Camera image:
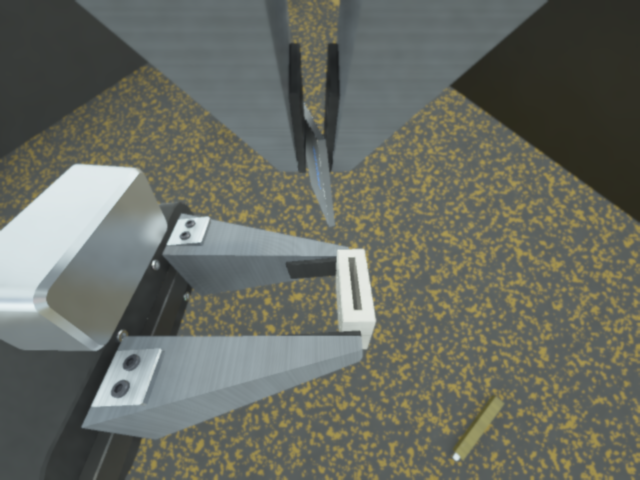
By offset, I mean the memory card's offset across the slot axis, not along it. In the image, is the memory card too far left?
Yes

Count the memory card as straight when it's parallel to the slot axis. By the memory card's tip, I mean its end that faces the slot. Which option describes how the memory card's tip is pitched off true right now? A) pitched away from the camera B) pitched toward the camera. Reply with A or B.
A

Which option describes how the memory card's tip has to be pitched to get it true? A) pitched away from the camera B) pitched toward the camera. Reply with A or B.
B

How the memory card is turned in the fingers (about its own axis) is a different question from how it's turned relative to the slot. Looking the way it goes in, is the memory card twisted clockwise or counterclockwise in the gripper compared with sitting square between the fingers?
It's twisted counterclockwise in the gripper.

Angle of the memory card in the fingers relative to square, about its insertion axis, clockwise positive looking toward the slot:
-15°

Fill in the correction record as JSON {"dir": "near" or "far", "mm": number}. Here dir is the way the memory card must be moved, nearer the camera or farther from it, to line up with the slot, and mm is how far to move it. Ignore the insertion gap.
{"dir": "near", "mm": 15}

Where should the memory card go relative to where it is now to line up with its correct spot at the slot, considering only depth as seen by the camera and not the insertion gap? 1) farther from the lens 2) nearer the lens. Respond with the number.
2

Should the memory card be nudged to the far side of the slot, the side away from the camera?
No

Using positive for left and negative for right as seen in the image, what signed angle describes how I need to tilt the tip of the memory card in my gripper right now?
5°

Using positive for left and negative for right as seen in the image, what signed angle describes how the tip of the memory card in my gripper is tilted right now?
-5°

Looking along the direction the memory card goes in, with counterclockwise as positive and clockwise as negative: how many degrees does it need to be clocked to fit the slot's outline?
-15°
